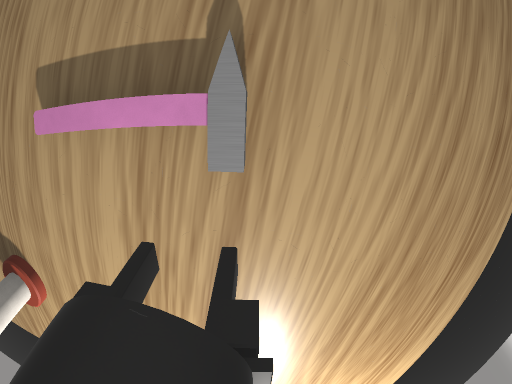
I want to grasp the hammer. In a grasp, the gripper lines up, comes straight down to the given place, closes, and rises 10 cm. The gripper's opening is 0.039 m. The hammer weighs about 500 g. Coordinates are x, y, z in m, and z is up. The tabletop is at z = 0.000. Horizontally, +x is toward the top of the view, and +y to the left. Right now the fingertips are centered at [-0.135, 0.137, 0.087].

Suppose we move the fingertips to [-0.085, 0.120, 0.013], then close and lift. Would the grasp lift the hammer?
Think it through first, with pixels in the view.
Open fingertips: [203, 146] and [253, 147]
Their height above the table: 0.013 m
Way in: clear.
The fingers overlap it by 0.014 m from their tips.
Width at the pads: 0.026 m
Once gripped, the pads press on it head-on.
Weight: about 500 g
Center of mass: [214, 113], 0.028 m horizontally from the middle of where it's gripped
The pads can hold that.
Answer: Yes.

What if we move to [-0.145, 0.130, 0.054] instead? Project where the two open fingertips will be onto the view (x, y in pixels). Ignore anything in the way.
[184, 242] and [238, 245]

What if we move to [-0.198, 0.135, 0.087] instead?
[178, 325] and [231, 329]

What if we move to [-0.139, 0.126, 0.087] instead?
[176, 263] and [242, 266]

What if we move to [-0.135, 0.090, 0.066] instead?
[238, 240] and [299, 241]

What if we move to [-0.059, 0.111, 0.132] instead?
[149, 132] and [279, 132]

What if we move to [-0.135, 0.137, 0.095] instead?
[153, 263] and [220, 268]

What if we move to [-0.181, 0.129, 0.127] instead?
[169, 357] and [236, 364]

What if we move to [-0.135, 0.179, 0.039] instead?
[130, 218] and [175, 220]
